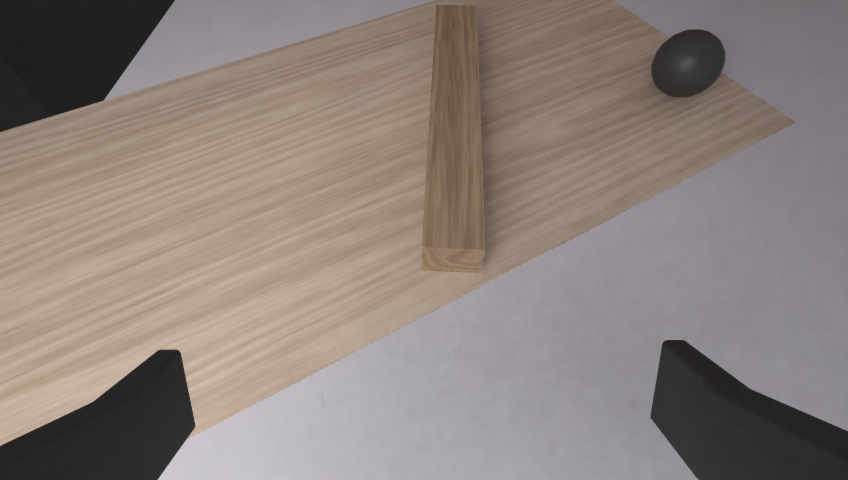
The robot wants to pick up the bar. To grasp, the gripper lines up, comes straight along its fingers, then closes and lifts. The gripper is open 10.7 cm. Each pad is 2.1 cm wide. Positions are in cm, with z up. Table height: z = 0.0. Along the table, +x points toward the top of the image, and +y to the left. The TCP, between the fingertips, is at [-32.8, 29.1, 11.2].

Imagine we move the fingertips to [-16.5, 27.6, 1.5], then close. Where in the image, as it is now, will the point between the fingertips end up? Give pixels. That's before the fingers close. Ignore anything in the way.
[447, 159]

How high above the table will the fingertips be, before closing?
1.5 cm

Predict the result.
It's held firmly, and lifts cleanly.

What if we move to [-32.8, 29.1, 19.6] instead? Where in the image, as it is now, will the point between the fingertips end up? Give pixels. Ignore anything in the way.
[417, 49]

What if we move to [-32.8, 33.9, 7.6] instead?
[262, 417]

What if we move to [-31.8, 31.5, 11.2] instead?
[322, 341]

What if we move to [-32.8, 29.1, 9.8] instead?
[423, 400]
